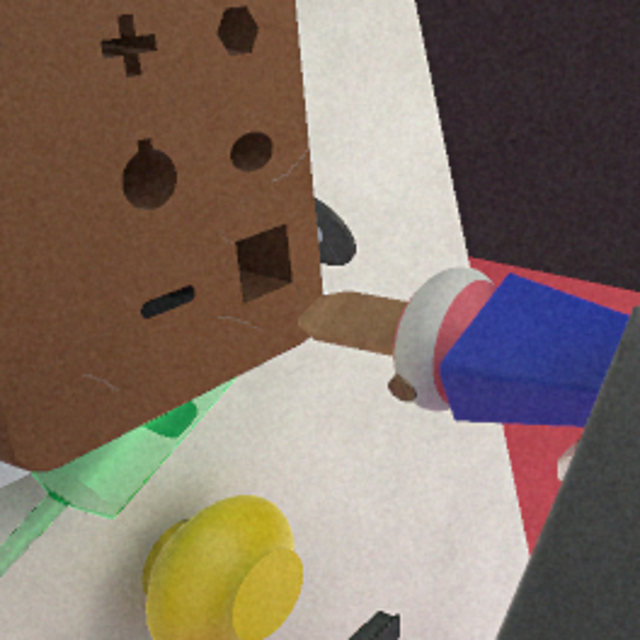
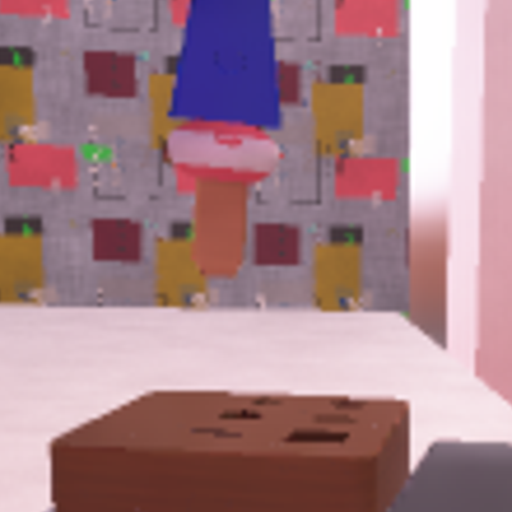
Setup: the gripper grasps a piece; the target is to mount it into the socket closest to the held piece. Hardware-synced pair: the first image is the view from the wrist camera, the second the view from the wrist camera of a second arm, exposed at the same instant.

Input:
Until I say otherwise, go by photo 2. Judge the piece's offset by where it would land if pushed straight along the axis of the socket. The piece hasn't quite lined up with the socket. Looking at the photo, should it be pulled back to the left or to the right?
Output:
It should be pulled back to the left.
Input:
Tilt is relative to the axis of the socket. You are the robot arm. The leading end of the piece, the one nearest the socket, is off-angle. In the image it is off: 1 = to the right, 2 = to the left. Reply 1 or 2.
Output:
2
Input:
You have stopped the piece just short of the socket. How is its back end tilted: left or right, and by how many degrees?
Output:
Right, 4°
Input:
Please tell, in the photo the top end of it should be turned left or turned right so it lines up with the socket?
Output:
left
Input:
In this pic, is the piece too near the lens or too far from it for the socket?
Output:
Too far
